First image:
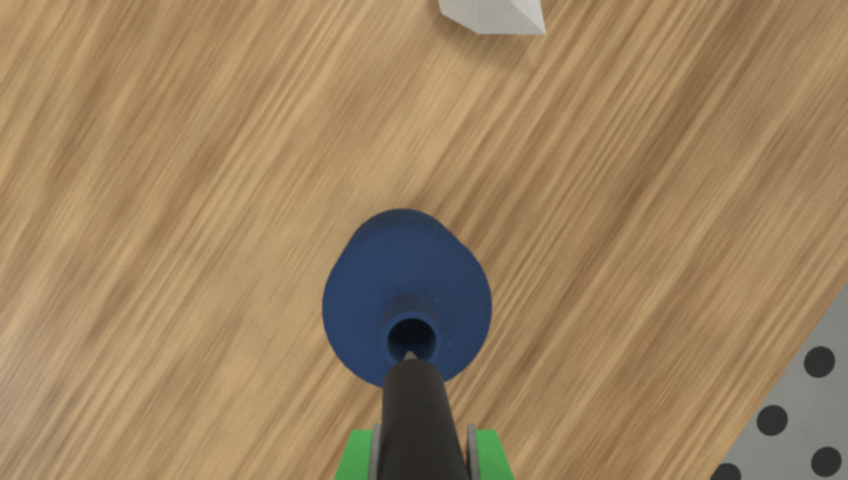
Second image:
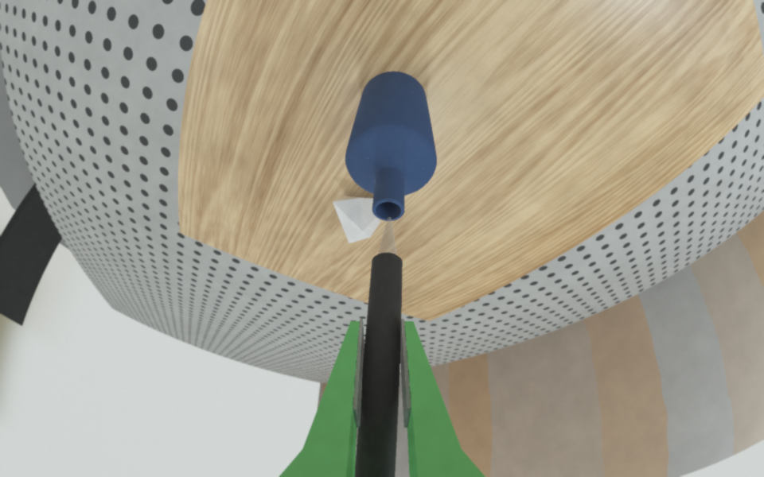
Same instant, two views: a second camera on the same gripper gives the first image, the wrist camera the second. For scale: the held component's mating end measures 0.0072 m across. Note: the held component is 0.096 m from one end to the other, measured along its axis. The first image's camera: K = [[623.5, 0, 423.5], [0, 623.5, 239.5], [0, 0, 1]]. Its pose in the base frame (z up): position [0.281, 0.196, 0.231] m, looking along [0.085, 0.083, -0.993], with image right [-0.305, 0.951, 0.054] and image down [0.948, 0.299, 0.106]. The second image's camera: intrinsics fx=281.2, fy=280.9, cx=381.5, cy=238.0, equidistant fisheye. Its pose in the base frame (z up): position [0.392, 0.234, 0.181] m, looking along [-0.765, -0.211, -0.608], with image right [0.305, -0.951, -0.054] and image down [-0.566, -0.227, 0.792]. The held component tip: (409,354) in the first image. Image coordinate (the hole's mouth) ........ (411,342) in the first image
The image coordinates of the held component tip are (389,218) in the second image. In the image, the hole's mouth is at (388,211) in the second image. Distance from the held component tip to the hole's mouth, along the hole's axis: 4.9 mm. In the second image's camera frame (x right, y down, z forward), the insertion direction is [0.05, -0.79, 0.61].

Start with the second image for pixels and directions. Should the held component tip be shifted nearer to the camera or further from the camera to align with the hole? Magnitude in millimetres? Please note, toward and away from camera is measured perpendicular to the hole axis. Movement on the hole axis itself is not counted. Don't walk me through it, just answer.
further, 1.3 mm
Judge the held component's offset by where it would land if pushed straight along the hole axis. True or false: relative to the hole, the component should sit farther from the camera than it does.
True
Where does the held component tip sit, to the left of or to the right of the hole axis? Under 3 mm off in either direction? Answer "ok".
ok
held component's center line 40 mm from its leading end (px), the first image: (419,438)
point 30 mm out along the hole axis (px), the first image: (418,392)
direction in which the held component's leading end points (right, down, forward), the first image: [-0.05, -0.11, 0.99]
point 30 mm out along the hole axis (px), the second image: (384,276)
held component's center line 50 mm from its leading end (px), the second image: (382,347)
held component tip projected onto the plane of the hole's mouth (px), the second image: (389,208)
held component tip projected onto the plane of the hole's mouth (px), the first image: (409,348)
